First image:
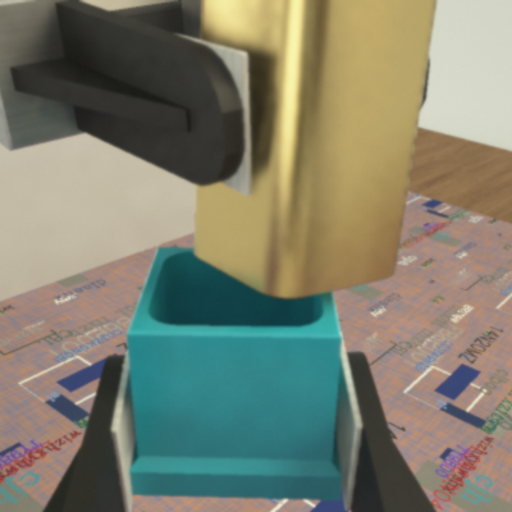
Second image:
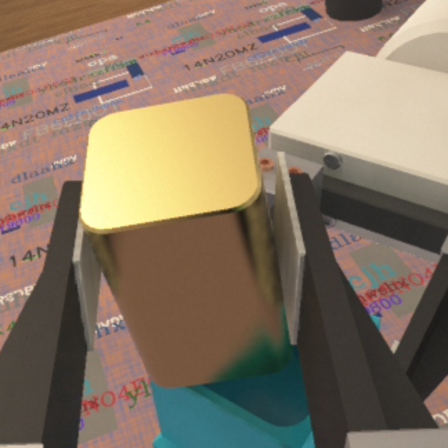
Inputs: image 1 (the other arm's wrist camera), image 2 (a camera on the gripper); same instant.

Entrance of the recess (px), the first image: (237, 285)
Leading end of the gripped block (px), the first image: (292, 263)
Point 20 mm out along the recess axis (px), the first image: (236, 159)
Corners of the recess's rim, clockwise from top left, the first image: (166, 250), (314, 252), (326, 327), (142, 325)
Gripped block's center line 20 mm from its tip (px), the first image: (304, 132)
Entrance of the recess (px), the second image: (265, 341)
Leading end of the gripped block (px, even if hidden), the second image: (216, 317)
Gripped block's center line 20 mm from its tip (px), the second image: (194, 244)
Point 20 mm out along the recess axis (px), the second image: (260, 263)
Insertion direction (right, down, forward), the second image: [0.10, 0.80, 0.59]
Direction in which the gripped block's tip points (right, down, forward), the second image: [0.20, 0.75, 0.62]
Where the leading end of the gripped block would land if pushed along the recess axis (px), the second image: (217, 328)
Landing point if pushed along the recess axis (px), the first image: (291, 280)

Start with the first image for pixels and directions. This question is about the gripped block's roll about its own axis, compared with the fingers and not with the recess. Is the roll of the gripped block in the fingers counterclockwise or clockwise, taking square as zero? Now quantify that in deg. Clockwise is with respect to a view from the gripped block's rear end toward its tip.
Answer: 0°

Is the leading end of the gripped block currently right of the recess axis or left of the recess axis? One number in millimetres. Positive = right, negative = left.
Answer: 9

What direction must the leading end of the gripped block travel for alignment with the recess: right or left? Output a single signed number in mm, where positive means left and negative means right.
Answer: 9

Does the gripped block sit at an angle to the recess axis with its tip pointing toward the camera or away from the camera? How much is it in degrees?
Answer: 6° toward

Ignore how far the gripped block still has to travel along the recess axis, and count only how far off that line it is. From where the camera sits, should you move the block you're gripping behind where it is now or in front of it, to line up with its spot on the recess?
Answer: In front

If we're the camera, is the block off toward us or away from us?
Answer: away from us

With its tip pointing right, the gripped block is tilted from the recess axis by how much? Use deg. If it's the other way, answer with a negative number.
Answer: -3

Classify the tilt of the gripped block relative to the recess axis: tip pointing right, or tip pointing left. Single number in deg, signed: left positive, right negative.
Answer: 3

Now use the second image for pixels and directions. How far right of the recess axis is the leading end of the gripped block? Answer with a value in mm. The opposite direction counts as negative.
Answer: -8

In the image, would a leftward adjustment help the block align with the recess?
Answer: No
